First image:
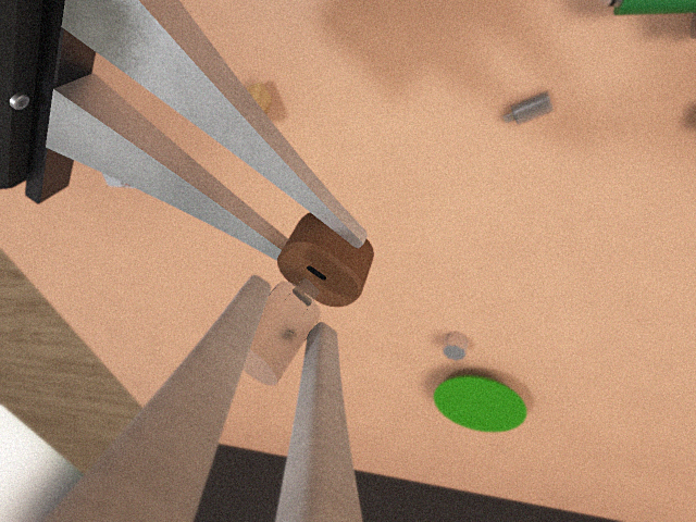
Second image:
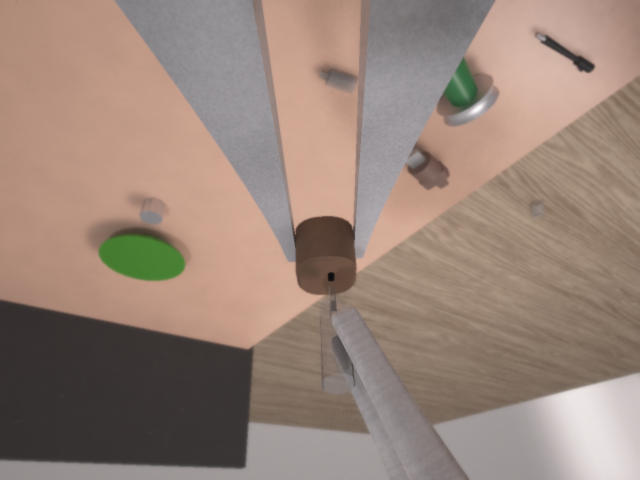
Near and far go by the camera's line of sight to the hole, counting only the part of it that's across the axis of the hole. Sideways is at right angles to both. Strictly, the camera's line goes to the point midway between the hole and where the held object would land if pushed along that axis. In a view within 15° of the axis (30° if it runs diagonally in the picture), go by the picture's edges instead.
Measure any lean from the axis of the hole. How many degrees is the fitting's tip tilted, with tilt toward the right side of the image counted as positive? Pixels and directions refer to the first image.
8.8°
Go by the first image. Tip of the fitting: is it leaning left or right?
Right.
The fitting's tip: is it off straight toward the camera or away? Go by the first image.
Away, by 2.8°.
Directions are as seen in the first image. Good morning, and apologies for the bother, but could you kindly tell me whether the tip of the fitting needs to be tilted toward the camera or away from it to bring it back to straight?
Toward
